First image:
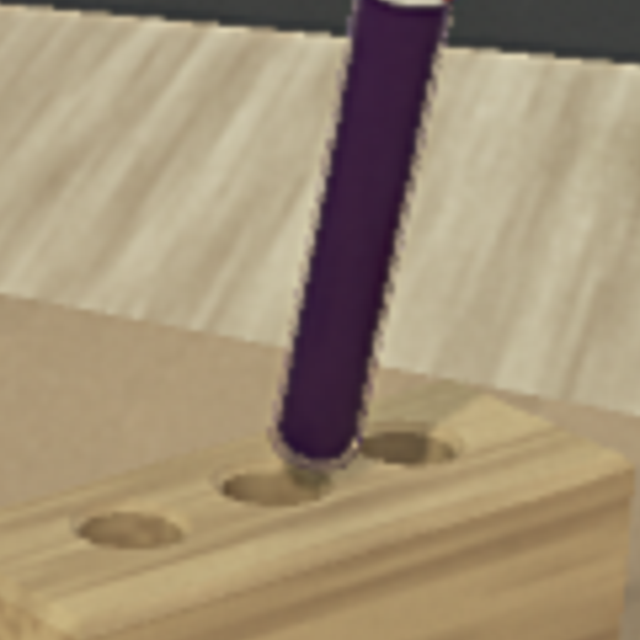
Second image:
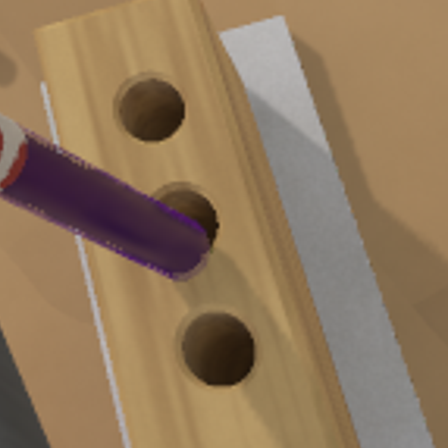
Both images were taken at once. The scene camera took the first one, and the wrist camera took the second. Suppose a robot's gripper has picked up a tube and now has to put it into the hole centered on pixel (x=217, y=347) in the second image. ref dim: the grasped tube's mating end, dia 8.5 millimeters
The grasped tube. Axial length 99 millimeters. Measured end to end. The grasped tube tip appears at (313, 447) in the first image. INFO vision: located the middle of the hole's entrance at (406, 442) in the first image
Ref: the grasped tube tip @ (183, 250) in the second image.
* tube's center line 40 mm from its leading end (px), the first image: (389, 72)
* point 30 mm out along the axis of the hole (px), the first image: (426, 137)
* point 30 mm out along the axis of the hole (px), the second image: (171, 302)
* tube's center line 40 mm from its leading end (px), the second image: (34, 174)
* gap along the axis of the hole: 2.6 mm
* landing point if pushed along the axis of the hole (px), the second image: (186, 254)
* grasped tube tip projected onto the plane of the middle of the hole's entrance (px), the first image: (311, 473)
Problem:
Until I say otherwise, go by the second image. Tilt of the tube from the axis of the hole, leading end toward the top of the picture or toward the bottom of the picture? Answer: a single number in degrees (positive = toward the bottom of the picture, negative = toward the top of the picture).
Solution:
1
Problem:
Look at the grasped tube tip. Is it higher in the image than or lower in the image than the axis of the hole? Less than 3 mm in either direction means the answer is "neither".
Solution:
higher
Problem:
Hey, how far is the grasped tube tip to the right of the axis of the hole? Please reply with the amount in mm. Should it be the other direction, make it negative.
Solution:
-2.3
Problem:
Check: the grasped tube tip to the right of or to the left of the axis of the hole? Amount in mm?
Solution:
left, 2.3 mm
